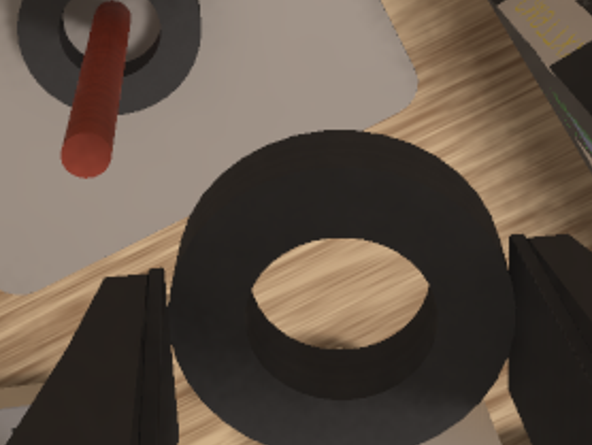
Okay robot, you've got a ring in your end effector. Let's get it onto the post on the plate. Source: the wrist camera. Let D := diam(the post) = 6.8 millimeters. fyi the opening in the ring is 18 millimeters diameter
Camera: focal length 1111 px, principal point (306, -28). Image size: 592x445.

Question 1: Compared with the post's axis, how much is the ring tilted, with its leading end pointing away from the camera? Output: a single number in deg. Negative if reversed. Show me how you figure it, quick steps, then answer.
Leading end at (339, 274)
10 mm back along its center line: (341, 338)
If it were straight, that would be at (354, 333)
The difference has a component of 4.6 px away from the camera
At about 9.53 px/mm, that's 4.6 / 9.53 = 0.5 mm
Its rear end leans asin(0.5 / 10) = 3° that way, so its leading end points toward the camera
Answer: -3
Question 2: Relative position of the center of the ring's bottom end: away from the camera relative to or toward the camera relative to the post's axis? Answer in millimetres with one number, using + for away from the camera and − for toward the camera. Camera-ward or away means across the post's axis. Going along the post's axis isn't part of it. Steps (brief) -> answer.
Leading end at (339, 274), post at (86, 155)
Gap along the axis ≈ 42.5 mm
Pushed straight on, it lands at (298, 105)
Its miss has a component of 43.8 px toward the camera
Scale that way ≈ 6.78 px/mm
Offset = 43.8 / 6.78 = 6.5 mm
Answer: -6.5
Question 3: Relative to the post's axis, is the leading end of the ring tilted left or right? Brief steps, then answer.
Leading end at (339, 274)
10 mm back along its center line: (341, 338)
If it were straight, that would be at (354, 333)
The difference has a component of 12.4 px left
At about 10.9 px/mm, that's 12.4 / 10.9 = 1.1 mm
Its rear end leans asin(1.1 / 10) = 6° that way, so its leading end points right
Answer: right
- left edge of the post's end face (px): (60, 156)
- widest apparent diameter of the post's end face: 51 px
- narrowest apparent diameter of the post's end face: 45 px
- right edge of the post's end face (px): (111, 154)
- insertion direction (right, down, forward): [-0.10, -0.28, 0.95]
